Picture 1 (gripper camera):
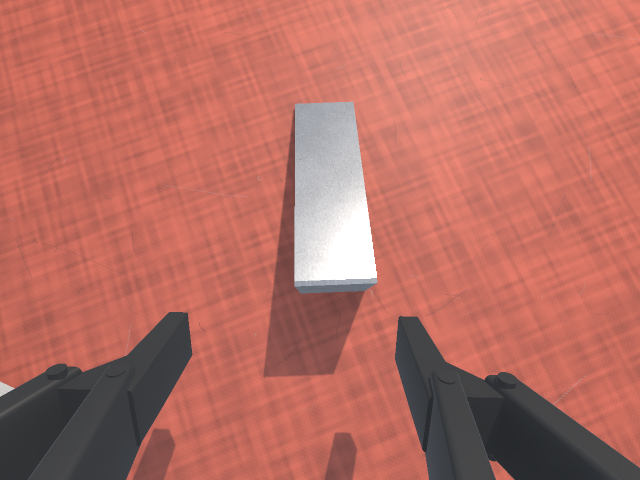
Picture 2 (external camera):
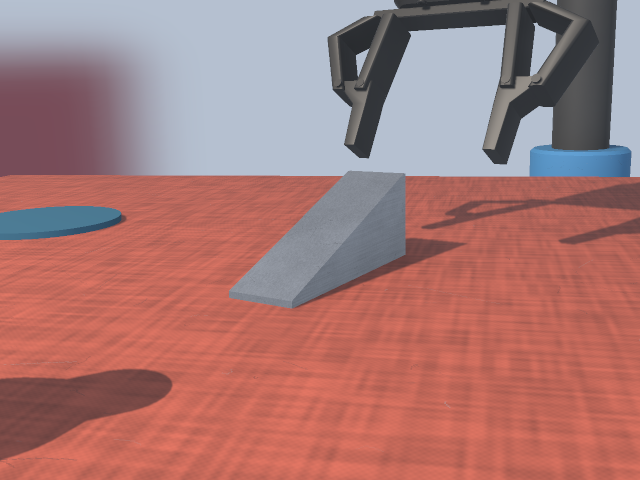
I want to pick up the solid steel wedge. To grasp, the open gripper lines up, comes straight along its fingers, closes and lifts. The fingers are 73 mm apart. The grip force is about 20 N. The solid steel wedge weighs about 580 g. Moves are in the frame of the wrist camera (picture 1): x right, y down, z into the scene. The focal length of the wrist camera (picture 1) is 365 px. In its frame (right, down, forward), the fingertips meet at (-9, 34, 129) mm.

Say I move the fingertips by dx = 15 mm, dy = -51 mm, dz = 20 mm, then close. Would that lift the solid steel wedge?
No.

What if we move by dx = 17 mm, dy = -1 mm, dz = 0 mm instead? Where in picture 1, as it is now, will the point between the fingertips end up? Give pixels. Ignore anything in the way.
(340, 332)

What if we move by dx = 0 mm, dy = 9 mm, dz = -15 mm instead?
(289, 380)

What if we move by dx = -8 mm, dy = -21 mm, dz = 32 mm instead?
(280, 270)

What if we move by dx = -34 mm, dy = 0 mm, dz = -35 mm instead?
(150, 372)

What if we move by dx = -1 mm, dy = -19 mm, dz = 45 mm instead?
(298, 271)

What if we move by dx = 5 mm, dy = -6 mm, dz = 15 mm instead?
(308, 311)

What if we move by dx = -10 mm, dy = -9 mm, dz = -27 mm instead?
(248, 329)
